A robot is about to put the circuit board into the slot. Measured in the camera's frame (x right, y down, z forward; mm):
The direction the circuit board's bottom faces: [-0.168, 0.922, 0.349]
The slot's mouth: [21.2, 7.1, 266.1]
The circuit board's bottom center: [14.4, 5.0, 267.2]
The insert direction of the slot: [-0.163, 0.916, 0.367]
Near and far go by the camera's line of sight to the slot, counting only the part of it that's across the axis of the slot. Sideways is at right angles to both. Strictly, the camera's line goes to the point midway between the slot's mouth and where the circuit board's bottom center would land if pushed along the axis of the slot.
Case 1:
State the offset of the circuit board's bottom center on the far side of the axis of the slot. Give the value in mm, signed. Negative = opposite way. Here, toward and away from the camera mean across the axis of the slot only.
0.9

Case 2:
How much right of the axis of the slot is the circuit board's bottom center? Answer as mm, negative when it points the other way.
-7.1

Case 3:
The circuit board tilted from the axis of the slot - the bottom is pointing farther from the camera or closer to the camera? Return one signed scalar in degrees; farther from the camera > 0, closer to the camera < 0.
-1.1
